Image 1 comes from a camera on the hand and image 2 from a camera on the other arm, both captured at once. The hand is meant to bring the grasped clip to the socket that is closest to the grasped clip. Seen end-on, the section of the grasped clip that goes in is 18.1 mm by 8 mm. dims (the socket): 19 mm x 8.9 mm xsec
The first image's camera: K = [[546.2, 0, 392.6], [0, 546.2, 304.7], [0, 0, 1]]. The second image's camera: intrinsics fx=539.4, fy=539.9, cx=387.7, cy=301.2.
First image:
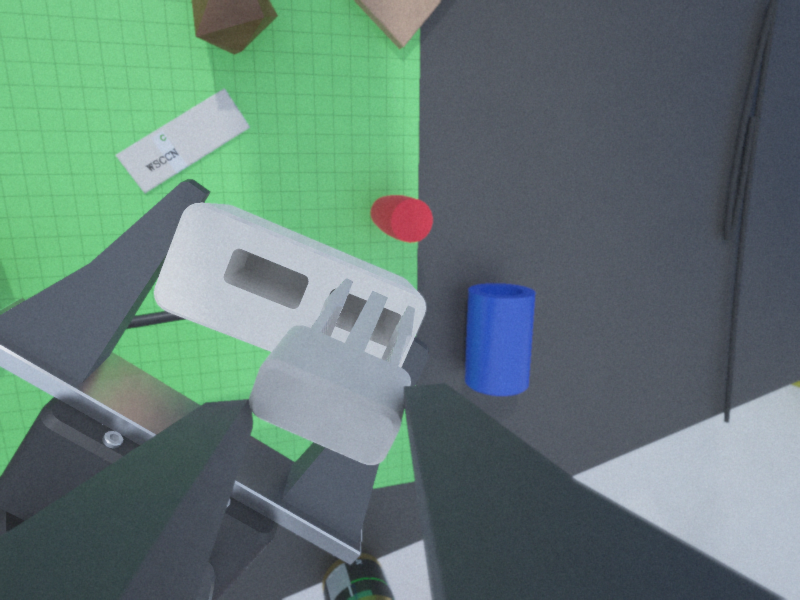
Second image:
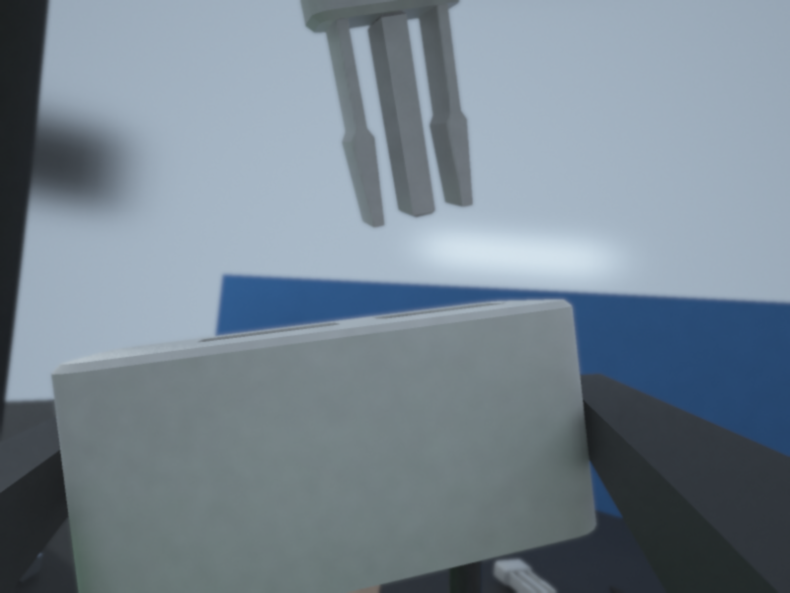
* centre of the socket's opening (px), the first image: (361, 317)
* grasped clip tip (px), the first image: (373, 308)
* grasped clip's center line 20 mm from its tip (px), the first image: (354, 349)
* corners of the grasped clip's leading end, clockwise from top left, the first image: (345, 277), (415, 308), (401, 338), (333, 309)
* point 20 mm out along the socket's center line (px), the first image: (365, 335)
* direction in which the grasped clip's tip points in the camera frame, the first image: [0.15, -0.36, 0.92]
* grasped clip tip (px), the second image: (416, 213)
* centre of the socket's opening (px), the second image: (438, 310)
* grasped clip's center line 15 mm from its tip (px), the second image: (400, 114)
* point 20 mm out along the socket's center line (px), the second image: (422, 177)
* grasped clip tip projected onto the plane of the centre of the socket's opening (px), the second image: (427, 310)
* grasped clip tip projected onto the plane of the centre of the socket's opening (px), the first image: (370, 297)

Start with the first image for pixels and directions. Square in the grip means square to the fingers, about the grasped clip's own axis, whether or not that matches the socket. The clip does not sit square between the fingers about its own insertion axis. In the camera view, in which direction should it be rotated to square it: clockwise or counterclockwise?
Counterclockwise

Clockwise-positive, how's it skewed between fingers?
+26°

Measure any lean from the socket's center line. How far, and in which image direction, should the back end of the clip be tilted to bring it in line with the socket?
13° to the right

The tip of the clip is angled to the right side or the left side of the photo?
It is angled to the right side.

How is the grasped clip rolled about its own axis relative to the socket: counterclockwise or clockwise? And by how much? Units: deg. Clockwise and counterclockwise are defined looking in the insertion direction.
1 degree counterclockwise

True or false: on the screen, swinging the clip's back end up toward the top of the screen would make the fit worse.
False

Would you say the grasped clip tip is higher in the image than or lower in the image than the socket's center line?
higher

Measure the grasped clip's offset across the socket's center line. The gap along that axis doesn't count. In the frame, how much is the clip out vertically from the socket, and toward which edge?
4.9 mm, toward the top edge

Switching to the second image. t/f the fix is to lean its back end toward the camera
false

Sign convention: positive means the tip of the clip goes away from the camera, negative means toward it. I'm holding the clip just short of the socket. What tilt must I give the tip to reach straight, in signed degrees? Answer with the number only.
-18
